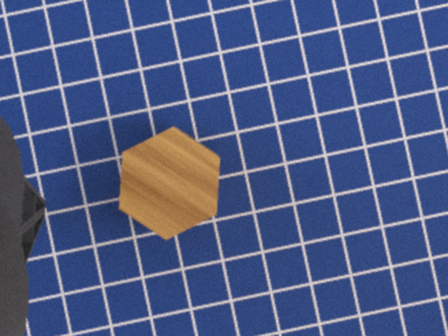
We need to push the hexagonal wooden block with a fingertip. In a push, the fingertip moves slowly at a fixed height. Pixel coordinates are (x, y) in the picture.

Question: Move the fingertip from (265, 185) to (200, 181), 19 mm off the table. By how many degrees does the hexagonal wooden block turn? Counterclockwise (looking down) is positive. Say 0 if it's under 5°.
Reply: 0
